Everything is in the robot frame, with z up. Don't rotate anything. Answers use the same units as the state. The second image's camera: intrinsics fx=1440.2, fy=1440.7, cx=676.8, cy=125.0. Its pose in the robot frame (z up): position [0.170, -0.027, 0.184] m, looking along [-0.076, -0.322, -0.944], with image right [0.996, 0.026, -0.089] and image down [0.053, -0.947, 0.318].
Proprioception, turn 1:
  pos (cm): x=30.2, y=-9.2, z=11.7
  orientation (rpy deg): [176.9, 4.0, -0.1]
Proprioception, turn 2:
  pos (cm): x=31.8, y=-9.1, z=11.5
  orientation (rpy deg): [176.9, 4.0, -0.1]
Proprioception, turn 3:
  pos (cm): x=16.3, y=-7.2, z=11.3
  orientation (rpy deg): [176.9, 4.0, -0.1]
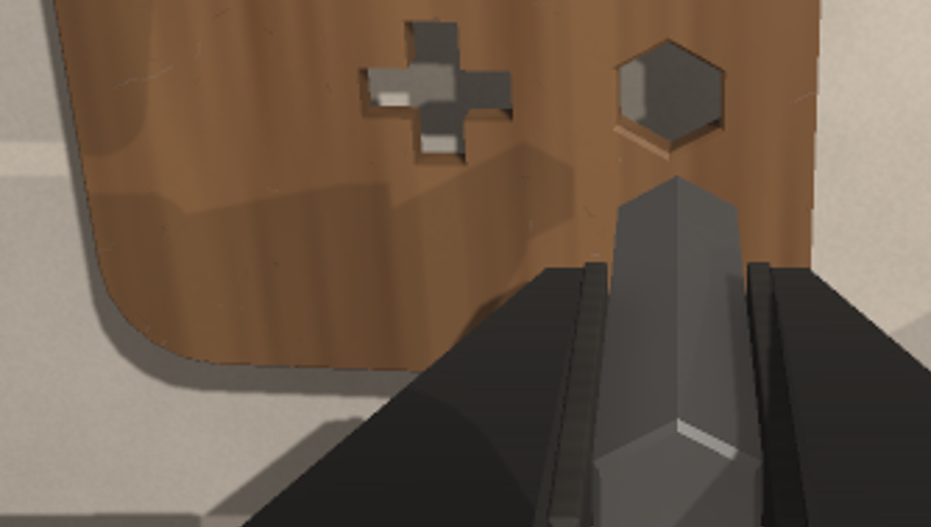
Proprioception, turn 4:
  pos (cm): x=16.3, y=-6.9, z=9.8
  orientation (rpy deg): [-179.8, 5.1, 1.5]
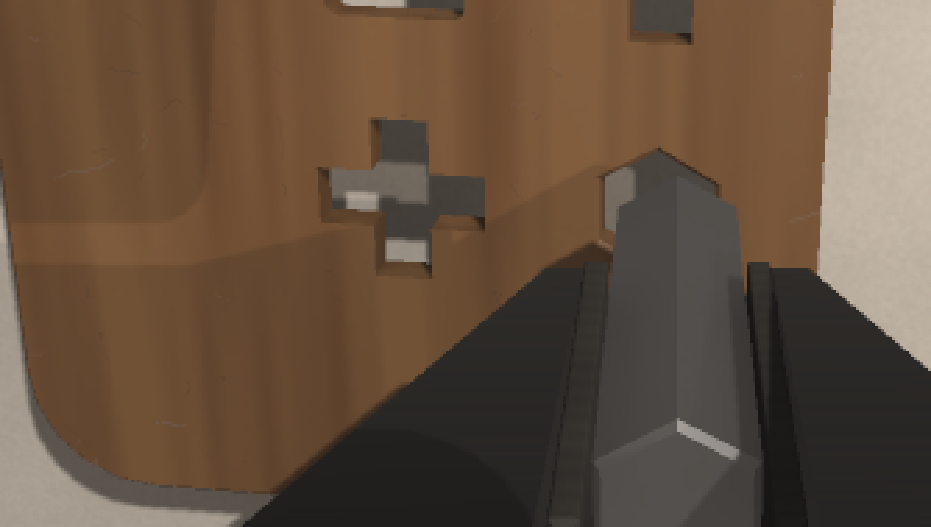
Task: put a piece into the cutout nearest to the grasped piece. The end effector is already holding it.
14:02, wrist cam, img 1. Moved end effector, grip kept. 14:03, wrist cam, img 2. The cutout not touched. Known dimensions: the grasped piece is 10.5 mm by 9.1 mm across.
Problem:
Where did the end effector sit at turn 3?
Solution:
x=16.3, y=-7.2, z=11.3
